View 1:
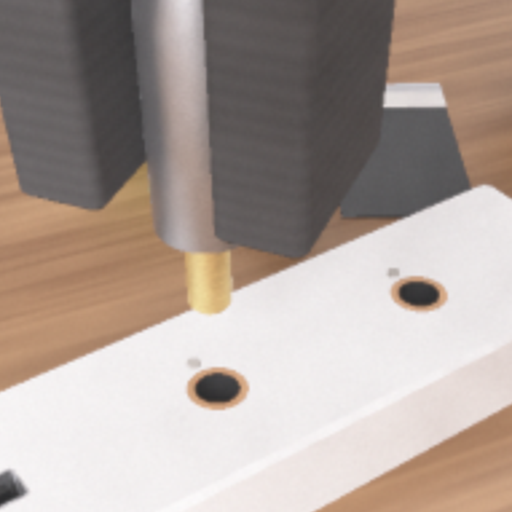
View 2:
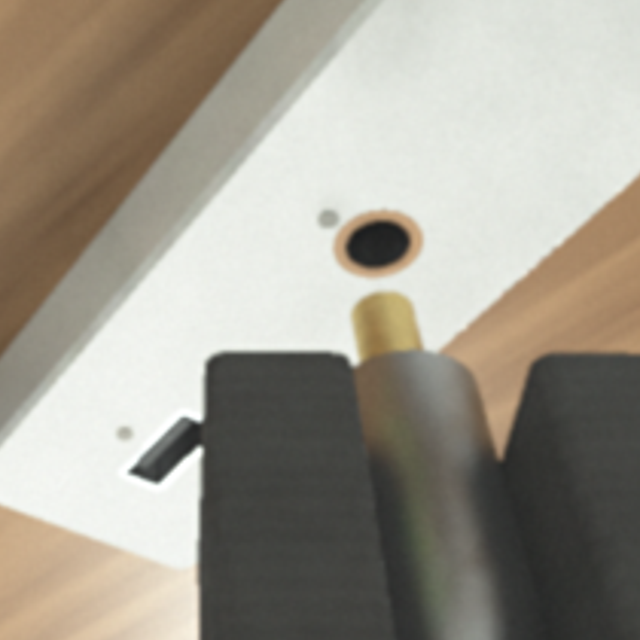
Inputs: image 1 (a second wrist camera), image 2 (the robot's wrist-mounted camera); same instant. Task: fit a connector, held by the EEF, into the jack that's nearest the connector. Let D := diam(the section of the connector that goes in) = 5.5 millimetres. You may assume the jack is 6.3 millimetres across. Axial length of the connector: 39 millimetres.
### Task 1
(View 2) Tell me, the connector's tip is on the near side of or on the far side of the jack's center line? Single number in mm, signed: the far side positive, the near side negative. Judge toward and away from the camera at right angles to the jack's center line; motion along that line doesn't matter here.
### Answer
-2.5

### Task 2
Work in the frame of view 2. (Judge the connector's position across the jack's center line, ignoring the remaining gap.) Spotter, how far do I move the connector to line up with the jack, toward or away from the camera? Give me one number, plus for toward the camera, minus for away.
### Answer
-2.5 mm

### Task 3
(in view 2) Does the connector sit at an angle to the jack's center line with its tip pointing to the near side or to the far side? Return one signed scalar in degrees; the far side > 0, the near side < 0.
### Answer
0
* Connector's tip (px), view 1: (210, 305)
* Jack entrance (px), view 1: (217, 388)
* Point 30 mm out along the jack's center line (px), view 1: (206, 159)
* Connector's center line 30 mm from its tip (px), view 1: (197, 30)
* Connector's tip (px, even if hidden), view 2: (380, 307)
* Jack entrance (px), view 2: (378, 244)
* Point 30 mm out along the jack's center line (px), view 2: (432, 503)
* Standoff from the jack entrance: 10.8 mm
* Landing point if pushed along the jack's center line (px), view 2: (364, 227)
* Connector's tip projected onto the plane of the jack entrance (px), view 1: (213, 375)

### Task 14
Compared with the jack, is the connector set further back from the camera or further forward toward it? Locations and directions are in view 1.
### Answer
Further back
